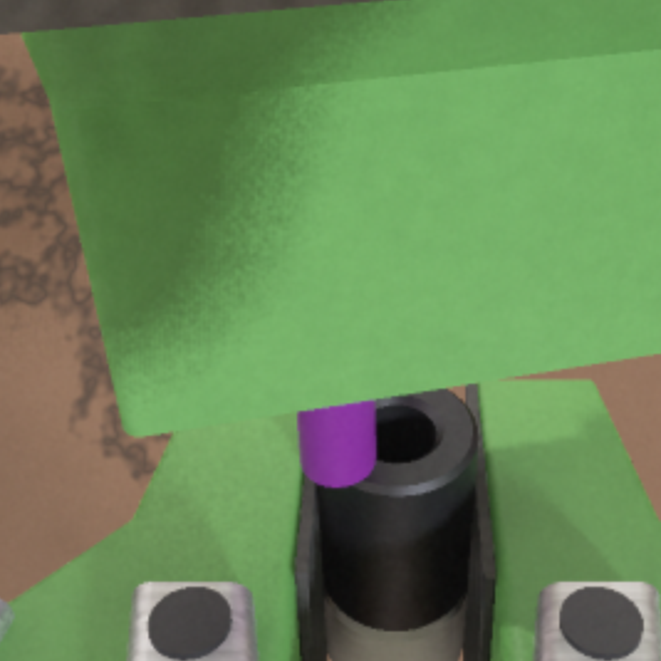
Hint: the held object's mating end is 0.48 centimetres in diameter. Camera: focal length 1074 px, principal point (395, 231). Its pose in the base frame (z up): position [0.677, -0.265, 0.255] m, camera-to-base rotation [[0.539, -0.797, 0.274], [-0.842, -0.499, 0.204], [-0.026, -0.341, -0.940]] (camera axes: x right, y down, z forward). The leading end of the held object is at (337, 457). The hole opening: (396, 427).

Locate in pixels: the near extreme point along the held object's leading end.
(337, 487)
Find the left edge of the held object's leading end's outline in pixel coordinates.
(299, 458)
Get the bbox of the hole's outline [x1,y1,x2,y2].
[357, 399, 436, 457]
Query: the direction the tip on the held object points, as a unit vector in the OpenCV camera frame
[-0.01, 0.82, 0.58]
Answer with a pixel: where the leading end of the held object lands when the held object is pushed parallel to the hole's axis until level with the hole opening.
(337, 459)
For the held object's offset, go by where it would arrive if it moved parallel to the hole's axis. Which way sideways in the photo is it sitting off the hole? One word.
left
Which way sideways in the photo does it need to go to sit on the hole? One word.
right
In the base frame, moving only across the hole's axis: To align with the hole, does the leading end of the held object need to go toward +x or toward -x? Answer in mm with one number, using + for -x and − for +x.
-3.9
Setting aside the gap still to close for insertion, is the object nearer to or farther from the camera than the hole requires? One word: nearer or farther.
nearer
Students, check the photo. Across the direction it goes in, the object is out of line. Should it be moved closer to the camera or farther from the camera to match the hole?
Farther
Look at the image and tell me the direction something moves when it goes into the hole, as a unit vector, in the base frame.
[-0.49, -0.28, -0.82]
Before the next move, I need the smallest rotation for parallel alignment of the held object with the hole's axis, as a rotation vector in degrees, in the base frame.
[0, 0, 0]
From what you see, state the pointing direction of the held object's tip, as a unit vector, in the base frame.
[-0.50, -0.28, -0.82]
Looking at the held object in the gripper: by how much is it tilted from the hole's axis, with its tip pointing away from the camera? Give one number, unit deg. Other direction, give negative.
0
